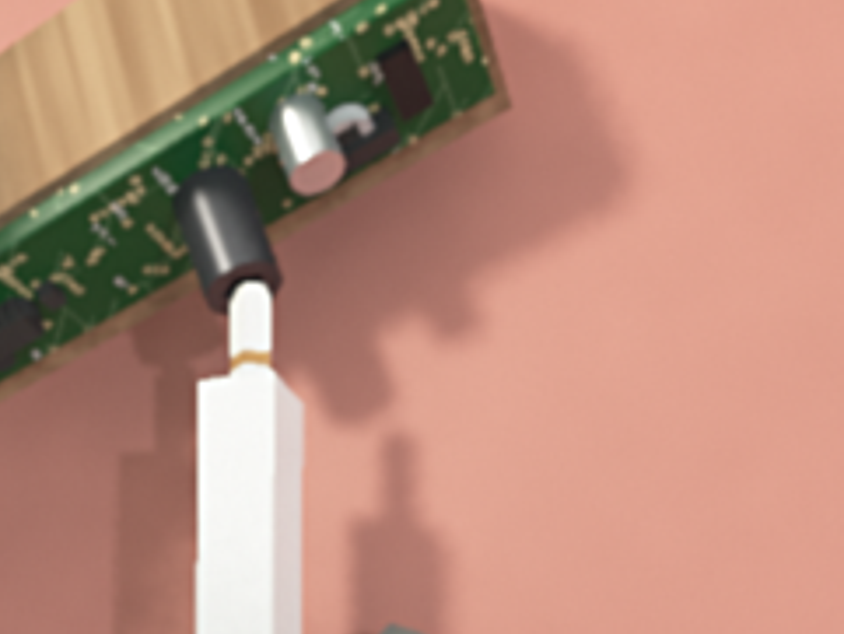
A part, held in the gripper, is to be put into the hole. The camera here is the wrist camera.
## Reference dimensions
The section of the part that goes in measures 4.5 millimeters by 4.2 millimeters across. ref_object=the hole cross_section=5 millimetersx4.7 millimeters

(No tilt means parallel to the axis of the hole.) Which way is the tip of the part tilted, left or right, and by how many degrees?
Right, 20 degrees

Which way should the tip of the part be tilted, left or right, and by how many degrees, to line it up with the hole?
Left, 20 degrees

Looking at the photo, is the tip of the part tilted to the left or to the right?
To the right.

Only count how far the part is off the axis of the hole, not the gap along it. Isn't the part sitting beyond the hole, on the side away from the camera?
No

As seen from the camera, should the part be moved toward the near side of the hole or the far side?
far

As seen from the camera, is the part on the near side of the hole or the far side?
near

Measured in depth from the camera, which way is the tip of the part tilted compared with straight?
Toward the camera

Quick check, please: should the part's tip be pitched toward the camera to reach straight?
No

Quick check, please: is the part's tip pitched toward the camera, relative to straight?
Yes
